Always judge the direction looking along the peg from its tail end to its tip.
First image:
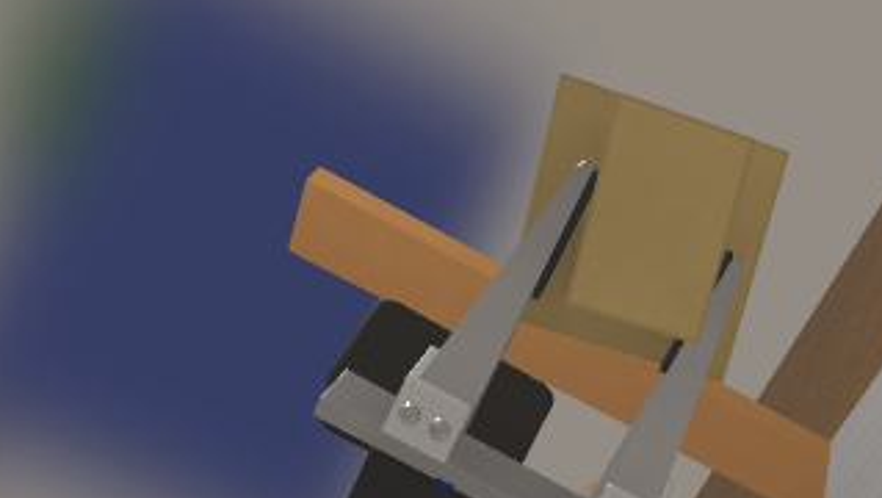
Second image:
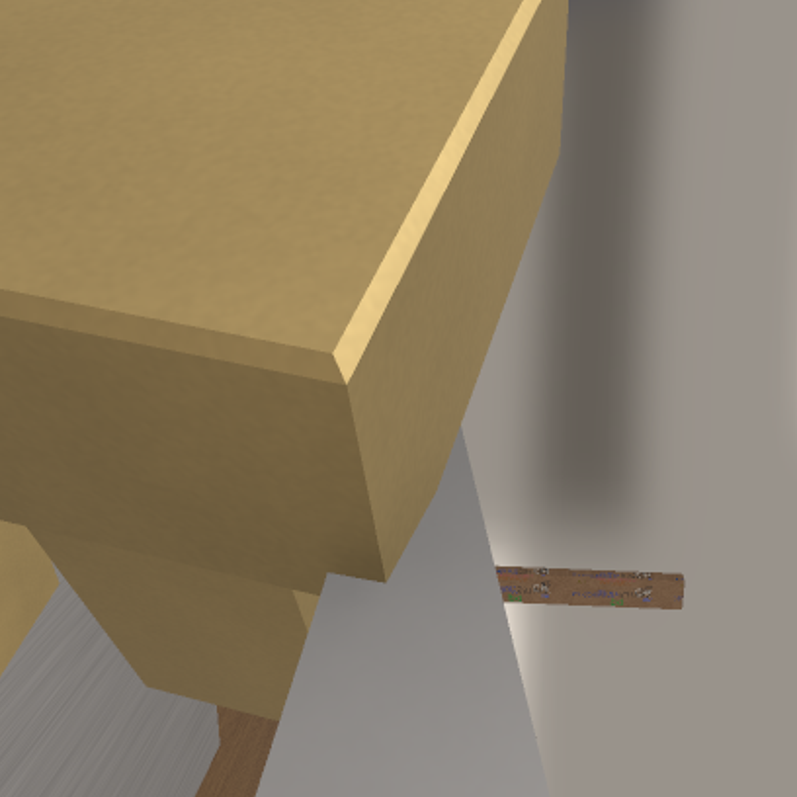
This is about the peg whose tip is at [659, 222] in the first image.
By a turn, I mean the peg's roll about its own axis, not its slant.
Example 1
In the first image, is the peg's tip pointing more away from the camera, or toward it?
Toward
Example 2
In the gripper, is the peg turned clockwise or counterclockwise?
Clockwise
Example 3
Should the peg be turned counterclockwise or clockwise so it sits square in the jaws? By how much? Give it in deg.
13° counterclockwise
